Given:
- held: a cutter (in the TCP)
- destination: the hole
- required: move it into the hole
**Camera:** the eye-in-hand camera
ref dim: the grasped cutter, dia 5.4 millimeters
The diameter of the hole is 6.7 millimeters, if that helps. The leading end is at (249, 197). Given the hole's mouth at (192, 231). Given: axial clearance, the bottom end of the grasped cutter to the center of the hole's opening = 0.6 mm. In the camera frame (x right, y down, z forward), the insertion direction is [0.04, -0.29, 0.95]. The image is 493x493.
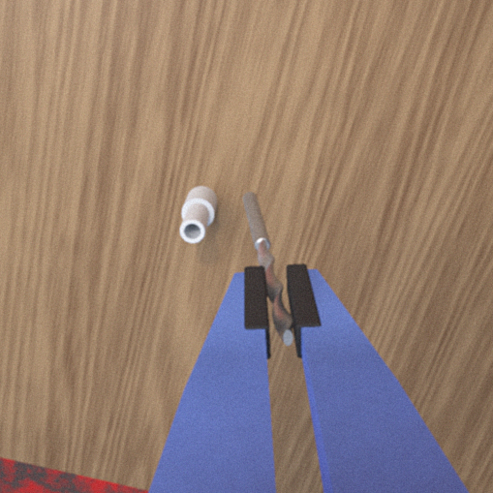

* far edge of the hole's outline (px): (191, 239)
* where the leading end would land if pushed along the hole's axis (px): (249, 196)
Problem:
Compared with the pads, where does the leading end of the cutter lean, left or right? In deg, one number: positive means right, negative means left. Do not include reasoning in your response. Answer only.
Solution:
-6
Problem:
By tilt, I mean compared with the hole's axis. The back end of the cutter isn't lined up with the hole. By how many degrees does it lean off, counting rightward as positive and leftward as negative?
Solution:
+10°
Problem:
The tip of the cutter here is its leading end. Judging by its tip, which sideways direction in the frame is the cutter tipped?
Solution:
Left
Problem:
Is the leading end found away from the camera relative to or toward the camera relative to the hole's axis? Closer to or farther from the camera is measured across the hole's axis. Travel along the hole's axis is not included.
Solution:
toward
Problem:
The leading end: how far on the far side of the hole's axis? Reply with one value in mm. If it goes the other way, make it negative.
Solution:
-19
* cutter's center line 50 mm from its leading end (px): (271, 278)
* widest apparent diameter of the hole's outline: 17 px
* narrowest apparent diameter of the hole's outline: 15 px
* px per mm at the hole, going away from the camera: 2.3
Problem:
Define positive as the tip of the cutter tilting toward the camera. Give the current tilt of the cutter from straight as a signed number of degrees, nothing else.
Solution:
7
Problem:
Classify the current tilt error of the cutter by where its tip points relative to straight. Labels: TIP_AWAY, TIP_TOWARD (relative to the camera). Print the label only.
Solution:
TIP_TOWARD
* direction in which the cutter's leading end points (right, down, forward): [-0.11, -0.44, 0.89]
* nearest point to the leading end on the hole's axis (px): (192, 232)
